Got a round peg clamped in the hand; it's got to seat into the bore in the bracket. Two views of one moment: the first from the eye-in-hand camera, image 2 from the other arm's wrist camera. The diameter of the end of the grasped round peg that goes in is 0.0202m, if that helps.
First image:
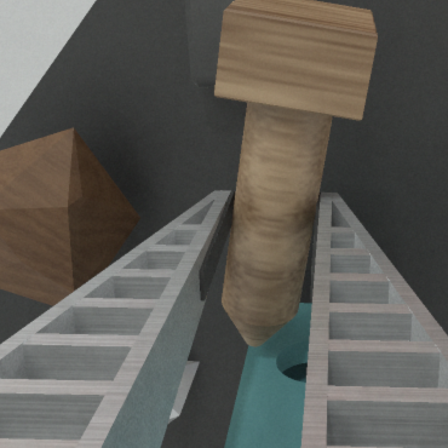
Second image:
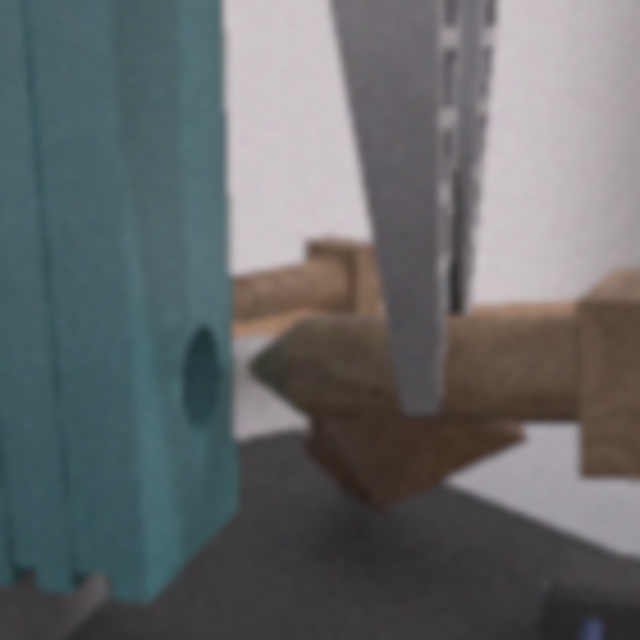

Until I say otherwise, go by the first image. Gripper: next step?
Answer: Tilt the round peg's back end 8° left and 7° away from the camera, pivoting on its tip. Shift the round peg 16.0 mm right and 2.4 mm towards the camera. Then slide it straight in.
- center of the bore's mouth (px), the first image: (314,360)
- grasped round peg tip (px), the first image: (254,341)
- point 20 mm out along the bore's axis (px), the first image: (315,291)
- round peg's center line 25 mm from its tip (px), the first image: (267,259)
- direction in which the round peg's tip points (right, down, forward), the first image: [-0.16, 0.93, 0.34]
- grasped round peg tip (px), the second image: (253,366)
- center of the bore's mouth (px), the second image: (202,379)
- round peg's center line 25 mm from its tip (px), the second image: (367,368)
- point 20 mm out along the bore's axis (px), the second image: (303,387)
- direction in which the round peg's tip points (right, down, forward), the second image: [-0.93, -0.07, 0.35]
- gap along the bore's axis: 4.8 mm
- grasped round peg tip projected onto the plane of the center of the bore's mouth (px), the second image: (230,365)
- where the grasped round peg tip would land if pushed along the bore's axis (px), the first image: (254,357)

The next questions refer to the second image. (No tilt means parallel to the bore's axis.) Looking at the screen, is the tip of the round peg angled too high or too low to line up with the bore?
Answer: Too low

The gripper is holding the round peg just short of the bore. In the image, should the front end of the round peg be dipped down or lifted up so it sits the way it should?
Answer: up

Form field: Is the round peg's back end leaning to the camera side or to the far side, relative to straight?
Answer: The back end leans 10° to the camera side.

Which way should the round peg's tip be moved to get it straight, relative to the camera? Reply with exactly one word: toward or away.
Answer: toward
